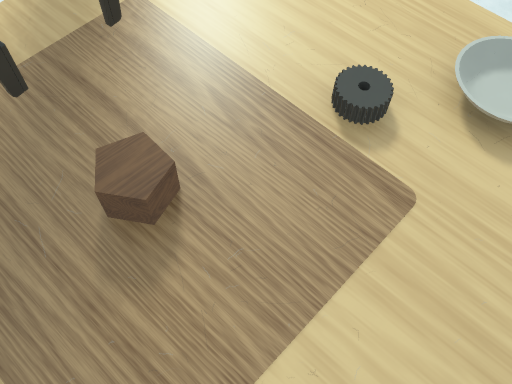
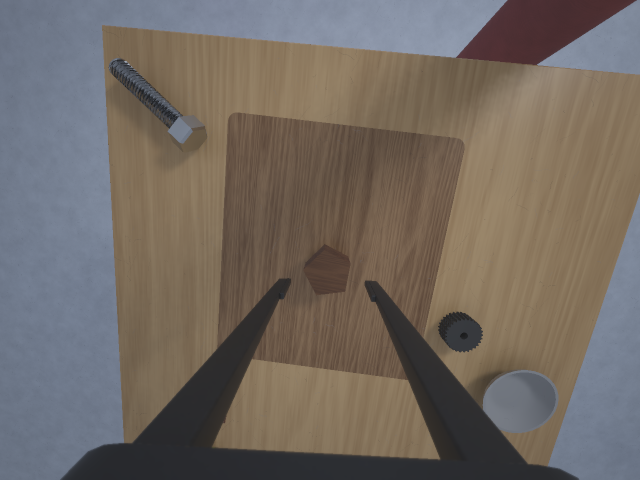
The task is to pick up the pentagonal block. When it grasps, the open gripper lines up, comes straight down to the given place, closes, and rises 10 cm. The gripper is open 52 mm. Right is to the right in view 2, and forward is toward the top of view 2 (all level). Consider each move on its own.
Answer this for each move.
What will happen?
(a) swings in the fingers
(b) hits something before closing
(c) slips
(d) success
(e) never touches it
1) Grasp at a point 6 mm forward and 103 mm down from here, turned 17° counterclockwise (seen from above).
c
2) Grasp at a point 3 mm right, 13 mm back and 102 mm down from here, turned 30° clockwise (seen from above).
d
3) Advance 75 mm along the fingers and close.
e
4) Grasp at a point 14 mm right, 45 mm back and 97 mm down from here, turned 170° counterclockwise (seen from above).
b
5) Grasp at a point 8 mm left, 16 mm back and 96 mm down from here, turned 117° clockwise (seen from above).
d
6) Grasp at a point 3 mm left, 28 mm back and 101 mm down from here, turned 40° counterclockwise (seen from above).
b
